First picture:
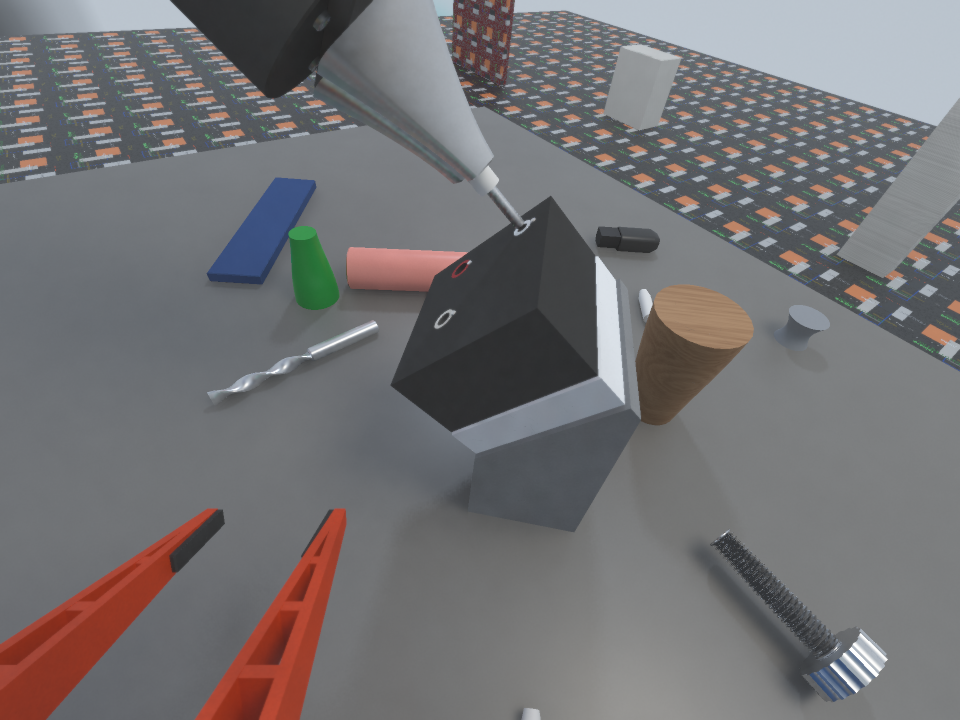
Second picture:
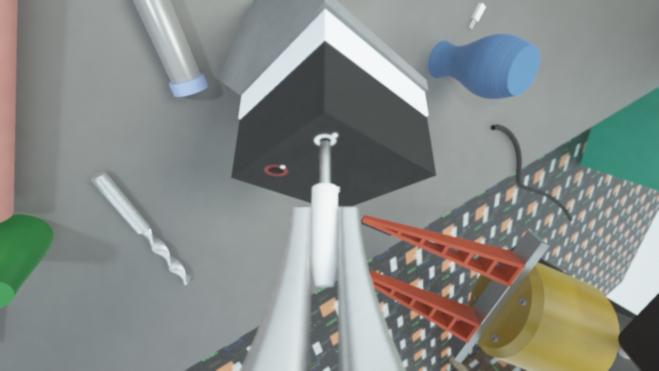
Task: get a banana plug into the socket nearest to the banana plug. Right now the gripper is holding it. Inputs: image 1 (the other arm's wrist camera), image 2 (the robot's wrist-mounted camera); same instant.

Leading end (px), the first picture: x=520, y=226
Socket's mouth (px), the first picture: x=522, y=227
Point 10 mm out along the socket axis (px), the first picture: x=505, y=207
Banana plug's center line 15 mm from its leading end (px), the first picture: x=494, y=194
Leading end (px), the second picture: x=325, y=142
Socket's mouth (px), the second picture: x=325, y=140
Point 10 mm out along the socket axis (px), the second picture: x=325, y=165
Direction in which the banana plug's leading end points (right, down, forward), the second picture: [0.00, -0.91, 0.42]
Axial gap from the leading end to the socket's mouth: 1 mm
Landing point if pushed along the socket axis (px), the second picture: x=325, y=140
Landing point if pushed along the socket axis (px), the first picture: x=522, y=227
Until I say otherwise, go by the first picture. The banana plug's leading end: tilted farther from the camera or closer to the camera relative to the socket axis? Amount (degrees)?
0°
